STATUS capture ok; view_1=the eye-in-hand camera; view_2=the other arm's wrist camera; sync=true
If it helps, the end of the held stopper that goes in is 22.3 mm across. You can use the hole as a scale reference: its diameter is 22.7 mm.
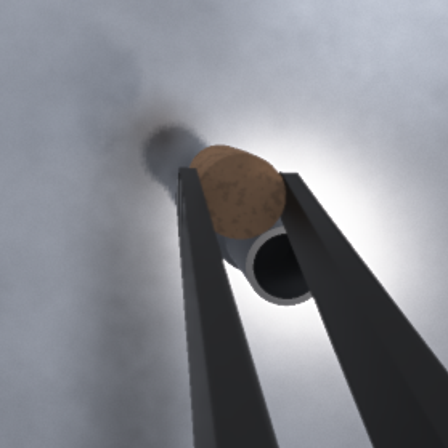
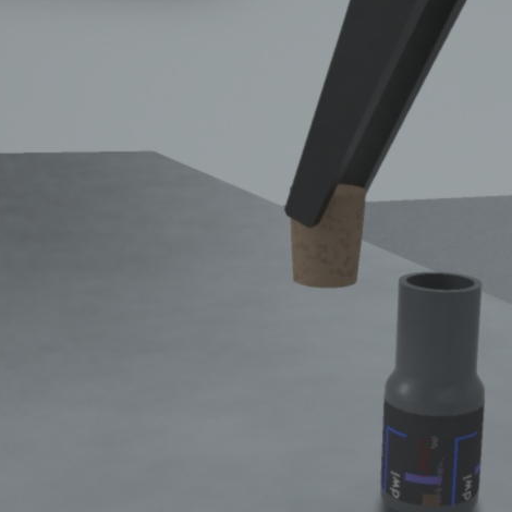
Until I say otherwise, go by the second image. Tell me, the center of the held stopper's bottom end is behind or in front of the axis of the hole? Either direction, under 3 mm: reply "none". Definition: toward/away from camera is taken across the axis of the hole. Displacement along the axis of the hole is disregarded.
In front

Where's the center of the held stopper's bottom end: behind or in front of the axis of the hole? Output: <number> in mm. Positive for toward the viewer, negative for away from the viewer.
12
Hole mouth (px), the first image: [287, 266]
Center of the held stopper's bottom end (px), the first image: [219, 175]
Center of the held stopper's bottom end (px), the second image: [325, 279]
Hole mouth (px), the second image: [440, 281]
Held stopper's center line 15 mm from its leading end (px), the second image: [326, 233]
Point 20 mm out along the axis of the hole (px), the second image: [443, 221]
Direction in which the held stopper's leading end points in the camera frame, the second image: [-0.06, 0.98, 0.21]
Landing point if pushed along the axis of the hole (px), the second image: [324, 285]
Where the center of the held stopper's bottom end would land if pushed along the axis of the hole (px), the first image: [218, 174]
